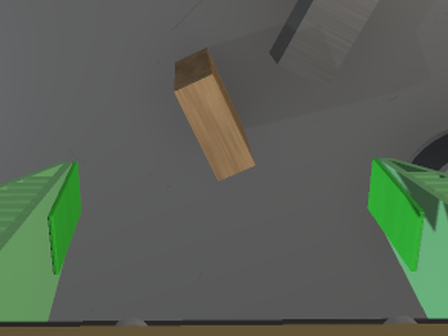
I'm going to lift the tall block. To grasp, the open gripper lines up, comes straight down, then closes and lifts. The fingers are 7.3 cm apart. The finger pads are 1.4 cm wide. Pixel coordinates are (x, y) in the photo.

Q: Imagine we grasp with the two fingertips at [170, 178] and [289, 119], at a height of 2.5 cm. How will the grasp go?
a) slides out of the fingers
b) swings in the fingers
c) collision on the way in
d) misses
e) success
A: e
